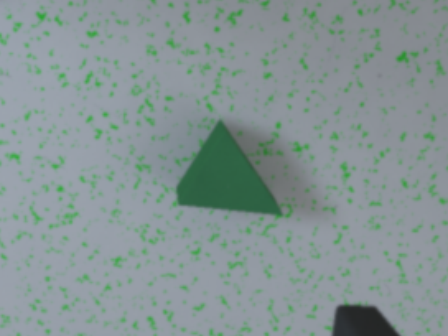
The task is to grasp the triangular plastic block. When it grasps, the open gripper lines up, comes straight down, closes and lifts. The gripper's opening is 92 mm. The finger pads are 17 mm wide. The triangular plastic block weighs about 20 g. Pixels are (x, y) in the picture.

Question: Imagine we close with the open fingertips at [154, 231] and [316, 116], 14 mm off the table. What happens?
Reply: It's held firmly, and lifts cleanly.
